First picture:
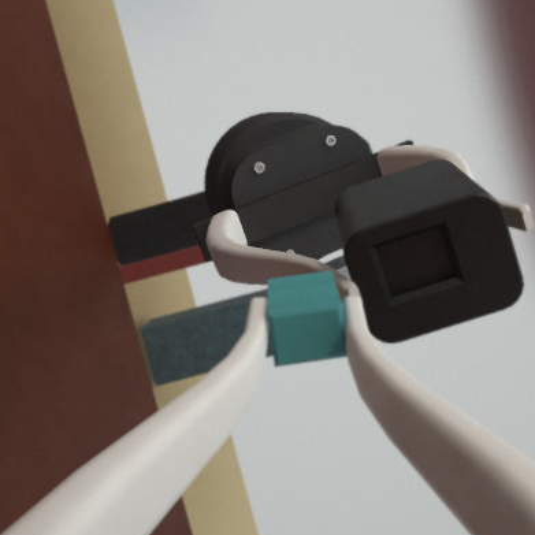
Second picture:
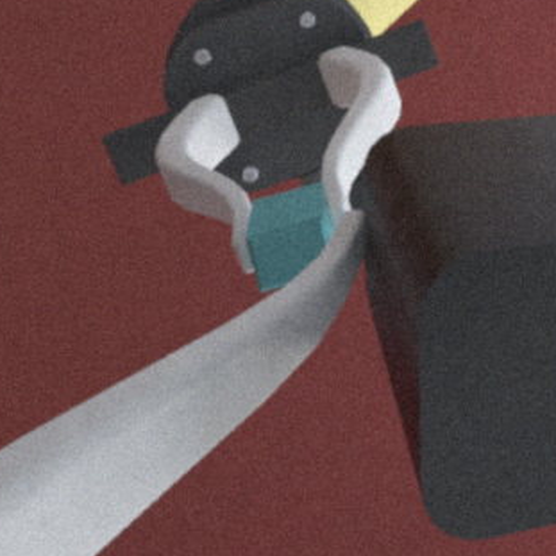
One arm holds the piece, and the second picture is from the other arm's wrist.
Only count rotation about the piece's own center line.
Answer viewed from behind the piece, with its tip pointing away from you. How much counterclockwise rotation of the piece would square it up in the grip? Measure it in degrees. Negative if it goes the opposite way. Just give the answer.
-7
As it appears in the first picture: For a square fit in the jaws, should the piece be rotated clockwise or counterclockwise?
clockwise
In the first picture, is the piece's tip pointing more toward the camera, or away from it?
away
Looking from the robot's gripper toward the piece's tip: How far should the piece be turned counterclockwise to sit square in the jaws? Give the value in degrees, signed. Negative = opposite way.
-7
